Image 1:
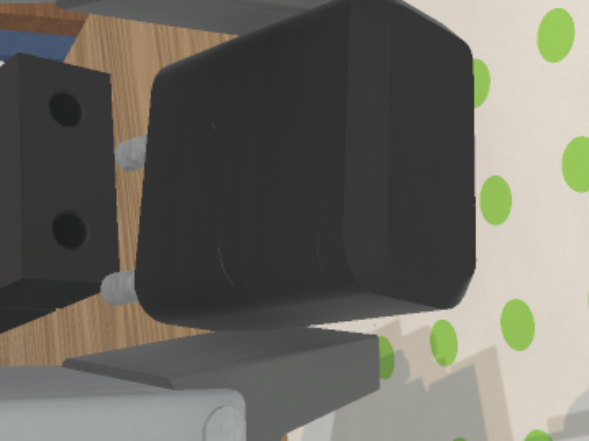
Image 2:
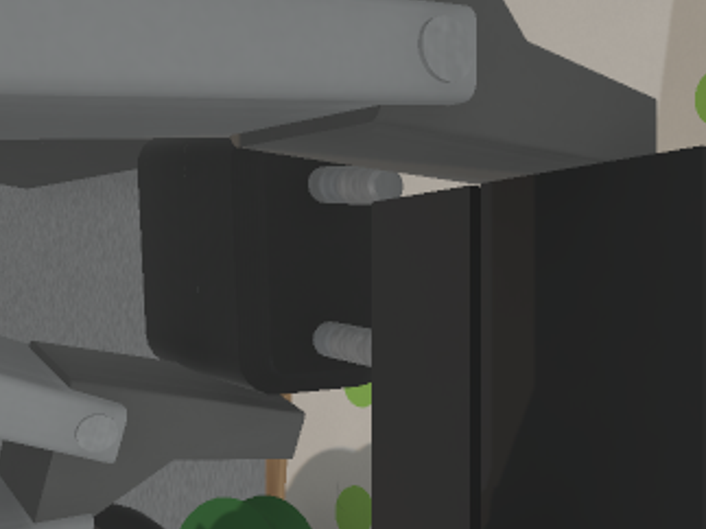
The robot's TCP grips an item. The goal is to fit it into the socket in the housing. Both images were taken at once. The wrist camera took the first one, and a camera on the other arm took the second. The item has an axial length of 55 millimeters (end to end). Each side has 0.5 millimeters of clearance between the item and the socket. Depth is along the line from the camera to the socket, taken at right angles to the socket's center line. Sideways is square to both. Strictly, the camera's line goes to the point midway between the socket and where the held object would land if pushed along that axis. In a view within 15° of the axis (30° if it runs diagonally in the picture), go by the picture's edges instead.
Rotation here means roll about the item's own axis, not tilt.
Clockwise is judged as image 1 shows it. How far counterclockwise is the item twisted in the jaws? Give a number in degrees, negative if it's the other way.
-14
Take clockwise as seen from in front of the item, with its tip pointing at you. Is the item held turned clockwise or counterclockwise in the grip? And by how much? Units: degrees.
counterclockwise, 14°
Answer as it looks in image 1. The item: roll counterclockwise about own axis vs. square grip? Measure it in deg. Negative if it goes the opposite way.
-14
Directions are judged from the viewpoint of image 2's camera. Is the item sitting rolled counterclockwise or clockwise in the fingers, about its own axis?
counterclockwise
